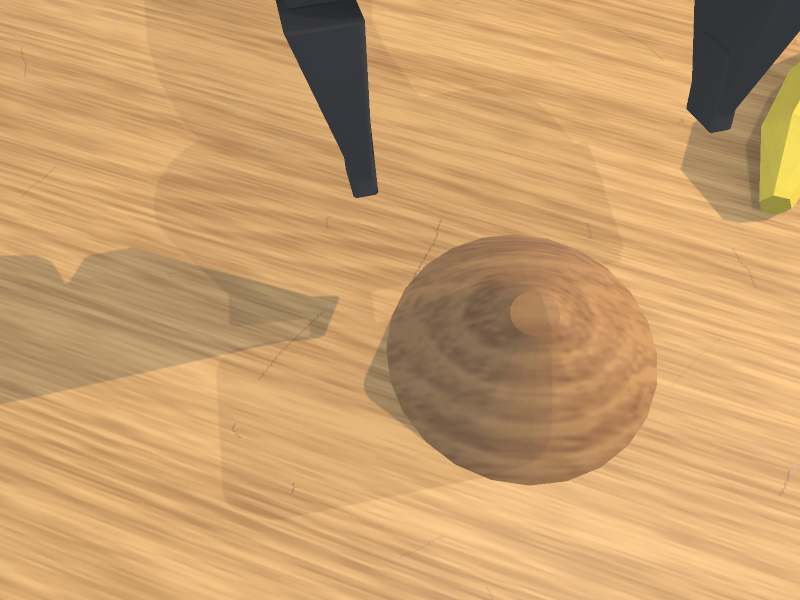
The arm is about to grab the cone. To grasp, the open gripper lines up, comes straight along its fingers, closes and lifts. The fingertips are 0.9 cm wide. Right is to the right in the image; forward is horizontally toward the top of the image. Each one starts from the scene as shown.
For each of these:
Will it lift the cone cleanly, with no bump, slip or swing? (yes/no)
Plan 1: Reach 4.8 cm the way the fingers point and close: no
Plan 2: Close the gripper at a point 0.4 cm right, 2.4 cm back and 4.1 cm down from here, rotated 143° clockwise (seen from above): no
